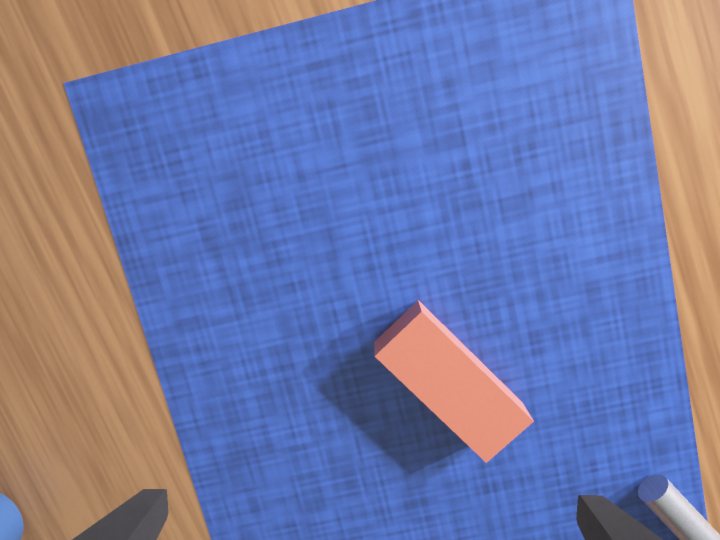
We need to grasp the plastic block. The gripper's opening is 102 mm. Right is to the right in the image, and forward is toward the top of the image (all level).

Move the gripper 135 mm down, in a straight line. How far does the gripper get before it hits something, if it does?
All the way

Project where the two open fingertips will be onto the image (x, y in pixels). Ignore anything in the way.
(265, 336) and (478, 338)

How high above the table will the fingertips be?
30 mm
